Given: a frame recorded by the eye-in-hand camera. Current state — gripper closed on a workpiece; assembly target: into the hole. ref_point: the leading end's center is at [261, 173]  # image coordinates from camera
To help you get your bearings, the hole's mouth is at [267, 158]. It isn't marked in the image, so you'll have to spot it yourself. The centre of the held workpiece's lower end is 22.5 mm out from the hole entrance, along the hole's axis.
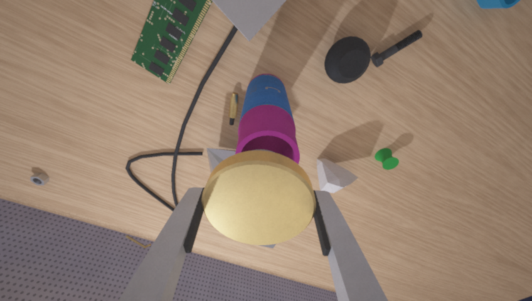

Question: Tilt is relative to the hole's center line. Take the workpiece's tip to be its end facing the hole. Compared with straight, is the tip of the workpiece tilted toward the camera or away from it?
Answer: The tip is tilted 4° away from the camera.
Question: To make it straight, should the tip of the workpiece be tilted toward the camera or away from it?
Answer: The tip should be tilted 4° toward the camera.
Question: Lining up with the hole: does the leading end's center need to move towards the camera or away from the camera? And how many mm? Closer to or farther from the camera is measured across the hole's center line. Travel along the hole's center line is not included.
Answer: away, 7.6 mm
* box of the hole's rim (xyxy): [240, 135, 294, 179]
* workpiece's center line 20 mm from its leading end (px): [258, 203]
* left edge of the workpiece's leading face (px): [233, 173]
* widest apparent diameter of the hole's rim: 54 px
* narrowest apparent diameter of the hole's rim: 43 px
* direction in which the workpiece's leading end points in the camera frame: [0.04, -0.48, 0.87]
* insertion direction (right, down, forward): [0.00, -0.55, 0.84]
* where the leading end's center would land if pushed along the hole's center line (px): [261, 148]
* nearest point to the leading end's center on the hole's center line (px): [267, 184]
